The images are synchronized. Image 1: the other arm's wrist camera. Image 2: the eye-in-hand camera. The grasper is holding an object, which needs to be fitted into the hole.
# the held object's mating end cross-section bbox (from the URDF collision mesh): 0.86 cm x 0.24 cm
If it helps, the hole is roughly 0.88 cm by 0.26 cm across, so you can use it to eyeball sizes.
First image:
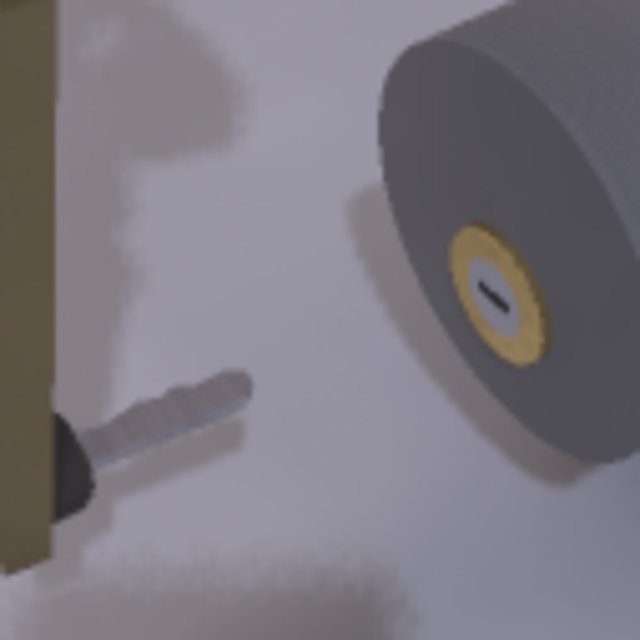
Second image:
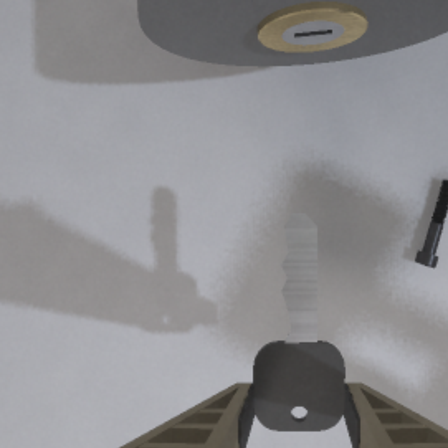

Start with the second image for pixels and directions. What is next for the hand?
Swing the object's back end 6.5 degrees to the right, pivoting on its tip. Move the object 8.7 mm to the right. Then guide it straight in.
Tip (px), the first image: [249, 379]
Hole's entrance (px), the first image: [494, 297]
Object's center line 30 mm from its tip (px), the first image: [77, 450]
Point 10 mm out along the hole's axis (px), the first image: [446, 322]
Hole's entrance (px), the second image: [313, 33]
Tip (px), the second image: [298, 213]
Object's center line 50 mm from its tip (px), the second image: [299, 425]
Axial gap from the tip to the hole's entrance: 43.2 mm
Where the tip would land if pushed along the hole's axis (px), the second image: [276, 37]
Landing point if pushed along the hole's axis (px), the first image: [463, 270]
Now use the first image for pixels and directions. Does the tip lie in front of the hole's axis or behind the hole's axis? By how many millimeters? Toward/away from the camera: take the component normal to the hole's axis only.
Behind, 5.8 mm
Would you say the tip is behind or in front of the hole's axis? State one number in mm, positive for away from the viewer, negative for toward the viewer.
5.8
